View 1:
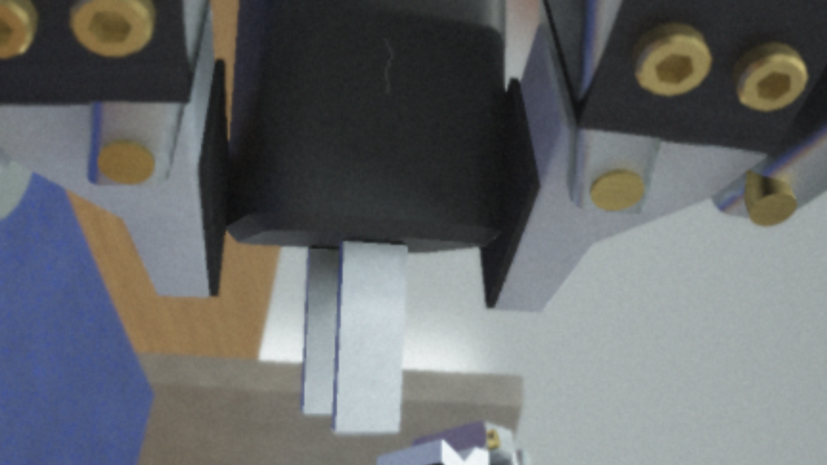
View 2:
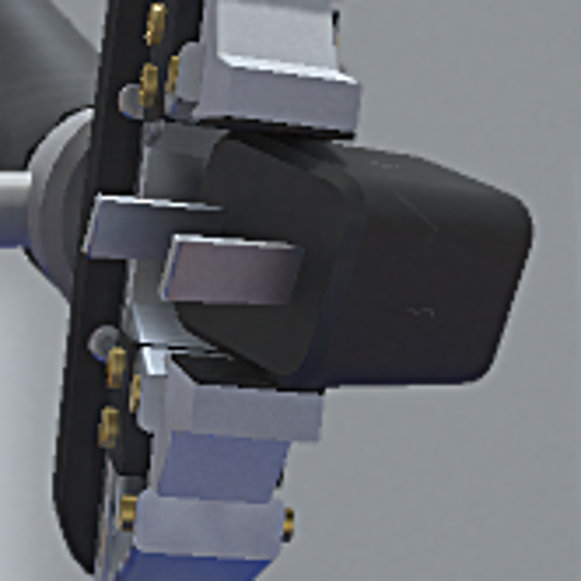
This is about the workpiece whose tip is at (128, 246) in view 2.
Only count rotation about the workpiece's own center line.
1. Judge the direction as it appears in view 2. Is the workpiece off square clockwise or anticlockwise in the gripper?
clockwise
